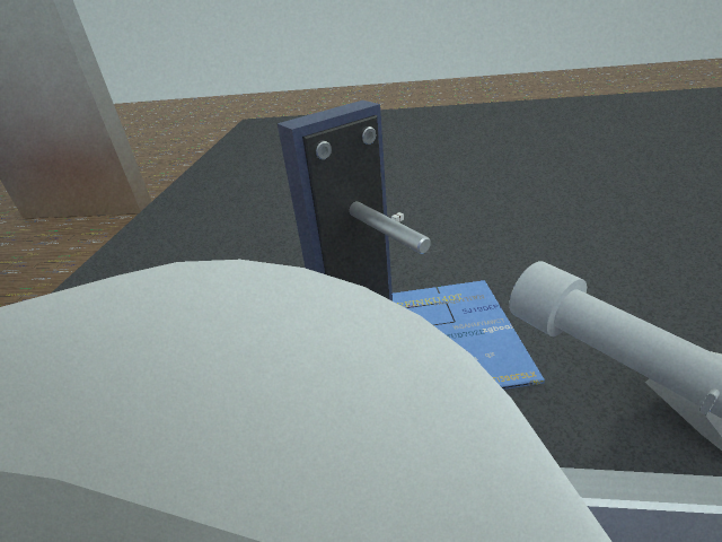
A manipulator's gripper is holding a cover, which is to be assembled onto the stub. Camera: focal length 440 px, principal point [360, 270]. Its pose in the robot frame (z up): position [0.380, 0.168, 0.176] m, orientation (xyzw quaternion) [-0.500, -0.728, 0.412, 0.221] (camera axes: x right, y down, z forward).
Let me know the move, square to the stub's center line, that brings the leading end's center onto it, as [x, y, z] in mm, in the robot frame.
[11.3, -6.5, 7.2]

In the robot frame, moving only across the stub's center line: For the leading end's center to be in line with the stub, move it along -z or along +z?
+z

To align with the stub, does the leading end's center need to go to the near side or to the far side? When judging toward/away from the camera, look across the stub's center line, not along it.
Near side

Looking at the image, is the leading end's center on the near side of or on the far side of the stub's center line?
Far side

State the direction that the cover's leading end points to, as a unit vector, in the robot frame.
[-0.50, -0.87, 0.00]

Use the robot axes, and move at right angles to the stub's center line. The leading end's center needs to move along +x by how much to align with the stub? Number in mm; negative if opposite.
11.3

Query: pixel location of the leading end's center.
[528, 288]

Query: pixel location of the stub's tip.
[425, 246]

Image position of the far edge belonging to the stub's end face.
[429, 248]

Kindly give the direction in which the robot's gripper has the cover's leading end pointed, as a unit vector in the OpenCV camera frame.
[-0.59, -0.41, 0.70]

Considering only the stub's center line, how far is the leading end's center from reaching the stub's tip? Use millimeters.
29.6 mm

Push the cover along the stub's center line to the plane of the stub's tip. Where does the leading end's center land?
[453, 250]

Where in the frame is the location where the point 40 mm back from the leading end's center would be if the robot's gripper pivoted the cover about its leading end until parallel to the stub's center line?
[678, 365]
